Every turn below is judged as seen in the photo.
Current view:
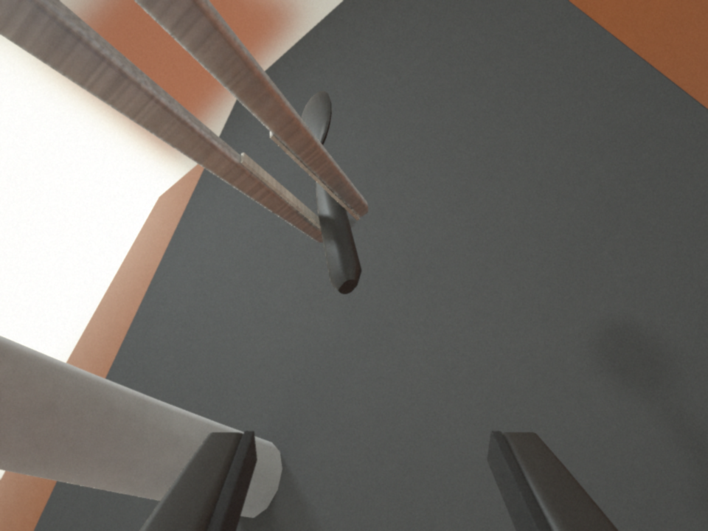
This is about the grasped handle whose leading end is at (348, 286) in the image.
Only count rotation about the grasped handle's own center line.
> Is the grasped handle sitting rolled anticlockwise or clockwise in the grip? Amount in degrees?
Anticlockwise, 19°
